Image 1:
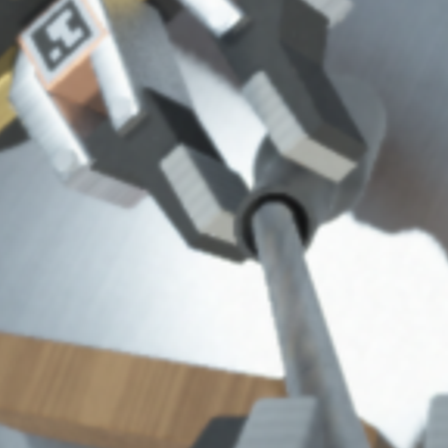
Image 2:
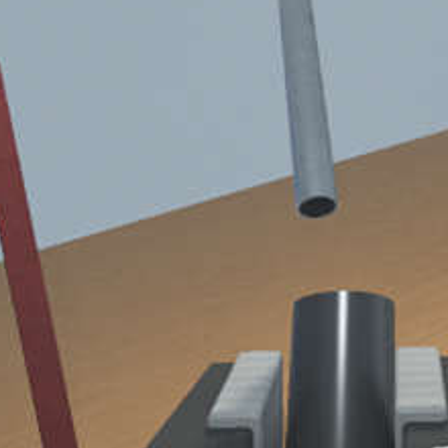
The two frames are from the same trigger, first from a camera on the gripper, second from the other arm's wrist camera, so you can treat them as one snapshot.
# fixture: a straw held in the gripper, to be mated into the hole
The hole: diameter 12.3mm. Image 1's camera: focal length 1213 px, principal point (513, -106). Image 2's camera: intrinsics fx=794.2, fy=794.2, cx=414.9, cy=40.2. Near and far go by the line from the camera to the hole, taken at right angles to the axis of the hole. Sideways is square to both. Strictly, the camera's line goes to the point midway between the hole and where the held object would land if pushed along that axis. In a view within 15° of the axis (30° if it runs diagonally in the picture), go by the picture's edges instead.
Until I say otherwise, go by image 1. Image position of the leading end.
(273, 222)
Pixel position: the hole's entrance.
(275, 226)
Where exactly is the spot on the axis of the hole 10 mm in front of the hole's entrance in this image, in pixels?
(266, 241)
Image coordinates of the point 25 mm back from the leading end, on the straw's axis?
(285, 268)
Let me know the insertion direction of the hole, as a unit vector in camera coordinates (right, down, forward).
[-0.04, 0.02, 1.00]
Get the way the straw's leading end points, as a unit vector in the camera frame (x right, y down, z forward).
[-0.26, 0.00, 0.96]
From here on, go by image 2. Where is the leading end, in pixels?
(317, 207)
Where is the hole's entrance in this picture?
(344, 306)
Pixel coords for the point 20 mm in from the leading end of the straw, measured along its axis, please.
(306, 108)
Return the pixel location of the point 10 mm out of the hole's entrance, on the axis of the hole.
(345, 240)
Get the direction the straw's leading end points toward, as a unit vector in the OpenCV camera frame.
[0.18, 0.71, -0.69]
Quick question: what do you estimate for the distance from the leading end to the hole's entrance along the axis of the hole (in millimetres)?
14.8
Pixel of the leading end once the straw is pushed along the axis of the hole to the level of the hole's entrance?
(313, 303)
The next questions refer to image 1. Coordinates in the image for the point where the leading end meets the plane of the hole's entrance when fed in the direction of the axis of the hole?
(285, 202)
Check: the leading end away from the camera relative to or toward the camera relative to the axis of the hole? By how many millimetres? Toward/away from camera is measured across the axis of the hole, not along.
4.7 mm toward
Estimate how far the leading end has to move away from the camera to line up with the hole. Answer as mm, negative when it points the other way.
4.7
